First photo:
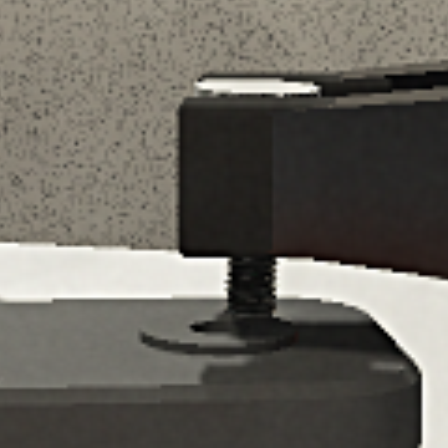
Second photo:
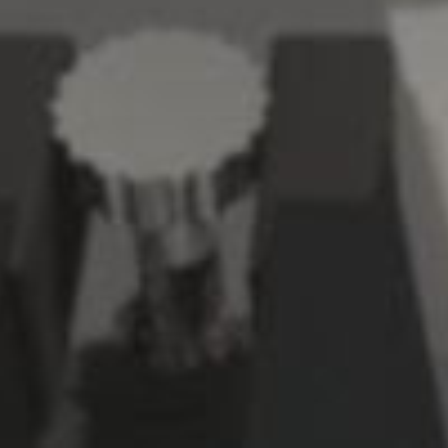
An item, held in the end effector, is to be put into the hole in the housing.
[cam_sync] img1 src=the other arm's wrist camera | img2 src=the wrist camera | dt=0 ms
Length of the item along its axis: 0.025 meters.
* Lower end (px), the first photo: (250, 312)
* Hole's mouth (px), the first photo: (218, 327)
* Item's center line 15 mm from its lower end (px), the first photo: (254, 178)
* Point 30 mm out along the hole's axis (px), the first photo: (222, 57)
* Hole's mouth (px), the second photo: (155, 320)
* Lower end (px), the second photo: (188, 343)
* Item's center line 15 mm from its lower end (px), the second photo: (172, 206)
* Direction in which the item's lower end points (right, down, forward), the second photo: [-0.01, 0.73, 0.68]
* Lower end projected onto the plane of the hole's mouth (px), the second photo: (189, 354)
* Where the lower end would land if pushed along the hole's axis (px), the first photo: (250, 323)
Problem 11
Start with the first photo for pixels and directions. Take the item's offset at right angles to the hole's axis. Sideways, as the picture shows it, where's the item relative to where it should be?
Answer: Too far right
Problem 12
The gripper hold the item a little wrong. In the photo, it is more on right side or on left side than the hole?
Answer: Right side
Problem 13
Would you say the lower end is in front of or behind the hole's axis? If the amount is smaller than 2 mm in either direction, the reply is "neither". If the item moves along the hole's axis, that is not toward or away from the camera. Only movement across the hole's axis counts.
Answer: Behind
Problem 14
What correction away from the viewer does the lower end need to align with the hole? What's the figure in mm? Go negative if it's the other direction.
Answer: -3
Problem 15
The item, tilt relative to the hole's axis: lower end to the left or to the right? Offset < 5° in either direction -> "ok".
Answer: ok
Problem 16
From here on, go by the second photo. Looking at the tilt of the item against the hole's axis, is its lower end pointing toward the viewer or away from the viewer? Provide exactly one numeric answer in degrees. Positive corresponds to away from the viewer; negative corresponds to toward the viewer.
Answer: +1
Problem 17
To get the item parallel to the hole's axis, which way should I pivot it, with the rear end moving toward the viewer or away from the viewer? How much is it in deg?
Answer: Away, 1°
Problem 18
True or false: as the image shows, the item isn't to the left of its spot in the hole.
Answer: True
